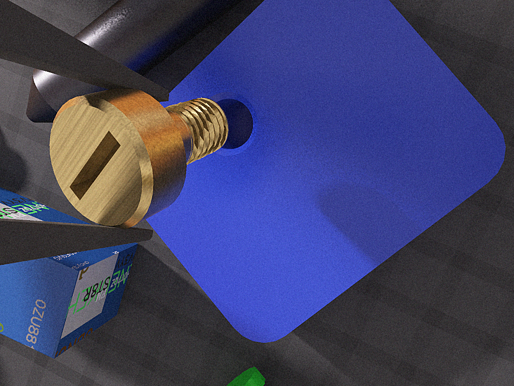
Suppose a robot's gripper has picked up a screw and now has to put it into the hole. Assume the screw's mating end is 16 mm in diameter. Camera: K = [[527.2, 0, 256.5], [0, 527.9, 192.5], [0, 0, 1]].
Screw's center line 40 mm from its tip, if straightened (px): (145, 122)

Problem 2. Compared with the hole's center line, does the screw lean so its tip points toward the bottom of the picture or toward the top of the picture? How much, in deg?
Up, 14°

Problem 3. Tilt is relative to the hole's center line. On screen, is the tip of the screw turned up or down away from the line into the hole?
up
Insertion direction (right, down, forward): [0.22, -0.11, 0.97]
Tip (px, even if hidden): (206, 124)

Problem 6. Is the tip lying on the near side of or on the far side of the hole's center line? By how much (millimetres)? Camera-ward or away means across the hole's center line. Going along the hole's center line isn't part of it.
Near side, 1 mm
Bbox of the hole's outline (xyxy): [202, 98, 251, 149]
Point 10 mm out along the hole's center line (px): (217, 123)

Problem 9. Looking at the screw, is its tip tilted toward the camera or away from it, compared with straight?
toward

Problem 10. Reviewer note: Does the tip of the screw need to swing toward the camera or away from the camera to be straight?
The tip needs to swing 17° away from the camera.
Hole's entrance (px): (227, 124)
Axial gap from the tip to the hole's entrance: 23 mm
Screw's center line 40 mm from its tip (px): (102, 164)
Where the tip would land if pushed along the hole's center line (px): (229, 125)
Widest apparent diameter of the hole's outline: 51 px
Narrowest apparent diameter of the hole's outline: 48 px
